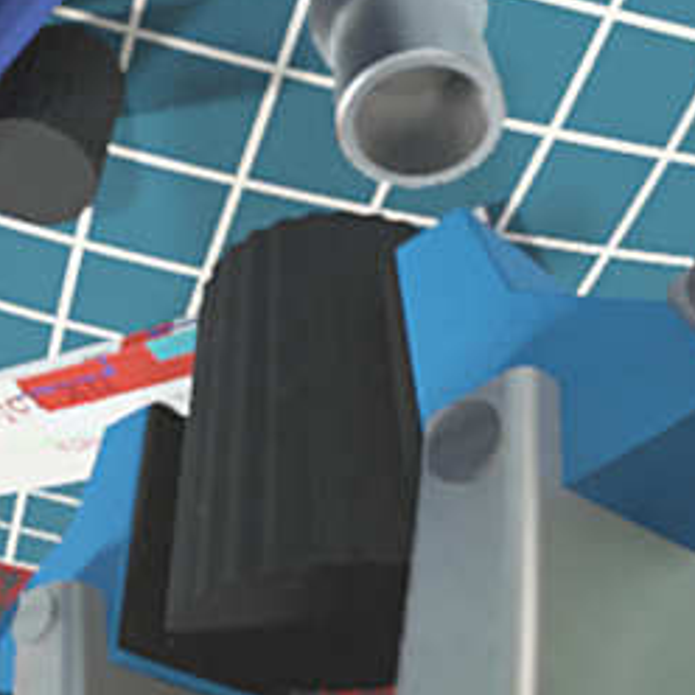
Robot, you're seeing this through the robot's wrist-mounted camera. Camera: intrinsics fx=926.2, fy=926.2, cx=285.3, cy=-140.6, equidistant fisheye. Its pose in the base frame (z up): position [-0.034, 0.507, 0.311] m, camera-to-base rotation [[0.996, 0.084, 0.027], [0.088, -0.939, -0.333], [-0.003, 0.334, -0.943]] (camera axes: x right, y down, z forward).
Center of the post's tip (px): [422, 123]
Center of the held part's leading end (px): [336, 308]
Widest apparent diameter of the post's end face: 170 px
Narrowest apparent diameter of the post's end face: 134 px
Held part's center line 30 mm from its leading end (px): [352, 628]
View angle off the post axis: 37°
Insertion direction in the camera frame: [0.00, -0.33, 0.94]
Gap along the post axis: 26.9 mm
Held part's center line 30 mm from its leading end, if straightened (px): [352, 629]
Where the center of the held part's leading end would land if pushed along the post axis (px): [325, 127]
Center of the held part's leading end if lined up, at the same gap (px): [459, 301]

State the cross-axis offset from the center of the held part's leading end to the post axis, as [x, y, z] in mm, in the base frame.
[10.5, 1.3, 0.0]

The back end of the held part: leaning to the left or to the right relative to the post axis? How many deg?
0°

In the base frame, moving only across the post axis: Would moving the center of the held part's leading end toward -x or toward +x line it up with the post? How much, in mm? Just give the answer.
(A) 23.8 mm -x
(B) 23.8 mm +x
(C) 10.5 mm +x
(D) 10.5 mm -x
C

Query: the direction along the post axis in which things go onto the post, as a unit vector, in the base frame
[0.00, 0.00, -1.00]
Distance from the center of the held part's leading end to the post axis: 10.6 mm
